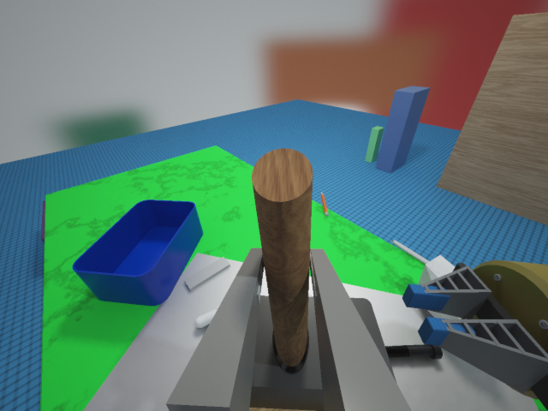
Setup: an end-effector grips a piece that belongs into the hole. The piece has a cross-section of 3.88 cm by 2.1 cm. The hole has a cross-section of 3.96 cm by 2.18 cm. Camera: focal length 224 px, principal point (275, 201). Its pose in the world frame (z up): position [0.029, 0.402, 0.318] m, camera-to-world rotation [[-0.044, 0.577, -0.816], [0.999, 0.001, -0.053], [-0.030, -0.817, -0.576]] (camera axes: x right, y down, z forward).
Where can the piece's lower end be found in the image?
(290, 331)
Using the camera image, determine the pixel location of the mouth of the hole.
(290, 336)
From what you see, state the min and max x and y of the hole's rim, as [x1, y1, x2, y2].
[274, 307, 307, 371]
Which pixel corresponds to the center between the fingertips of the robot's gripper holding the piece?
(286, 251)
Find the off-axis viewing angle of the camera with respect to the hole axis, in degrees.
24 deg
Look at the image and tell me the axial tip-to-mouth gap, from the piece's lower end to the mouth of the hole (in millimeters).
3.2 mm
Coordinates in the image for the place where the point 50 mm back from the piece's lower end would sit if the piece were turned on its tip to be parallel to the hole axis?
(291, 285)
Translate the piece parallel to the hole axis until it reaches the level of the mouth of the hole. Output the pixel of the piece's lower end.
(290, 333)
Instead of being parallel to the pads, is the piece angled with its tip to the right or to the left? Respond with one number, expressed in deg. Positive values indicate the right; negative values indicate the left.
2
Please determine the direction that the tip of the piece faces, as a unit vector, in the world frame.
[0.00, 0.04, -1.00]
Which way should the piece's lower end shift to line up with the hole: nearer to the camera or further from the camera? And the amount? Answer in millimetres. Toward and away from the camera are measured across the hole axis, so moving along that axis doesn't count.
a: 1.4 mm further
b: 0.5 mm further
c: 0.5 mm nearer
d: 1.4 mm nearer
d
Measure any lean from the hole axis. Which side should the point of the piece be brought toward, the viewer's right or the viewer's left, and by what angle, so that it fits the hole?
The viewer's left, 2°
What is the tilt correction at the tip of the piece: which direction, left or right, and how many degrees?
Left, 2°
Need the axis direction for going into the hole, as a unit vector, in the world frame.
[0.00, 0.00, -1.00]
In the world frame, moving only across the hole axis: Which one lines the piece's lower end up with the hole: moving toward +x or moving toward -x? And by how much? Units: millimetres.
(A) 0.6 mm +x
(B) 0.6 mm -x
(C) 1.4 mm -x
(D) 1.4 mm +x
D
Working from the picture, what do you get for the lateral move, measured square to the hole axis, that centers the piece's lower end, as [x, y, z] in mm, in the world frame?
[1.4, -0.1, 0.0]
